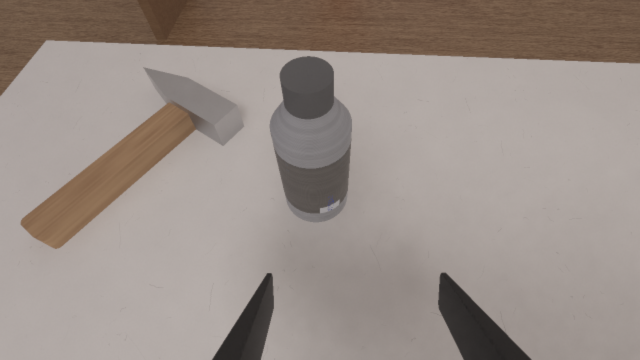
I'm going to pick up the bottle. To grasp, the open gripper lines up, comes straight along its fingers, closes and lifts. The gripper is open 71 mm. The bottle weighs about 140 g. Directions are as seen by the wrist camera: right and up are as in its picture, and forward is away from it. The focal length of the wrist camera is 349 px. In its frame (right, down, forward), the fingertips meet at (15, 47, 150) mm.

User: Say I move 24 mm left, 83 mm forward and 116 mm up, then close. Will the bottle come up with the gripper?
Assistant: Yes.

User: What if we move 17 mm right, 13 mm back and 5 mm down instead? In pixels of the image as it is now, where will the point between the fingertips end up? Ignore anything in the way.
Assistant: (402, 312)

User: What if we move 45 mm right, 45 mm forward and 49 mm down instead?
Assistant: (427, 351)

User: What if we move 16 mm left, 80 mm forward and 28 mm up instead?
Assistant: (318, 208)
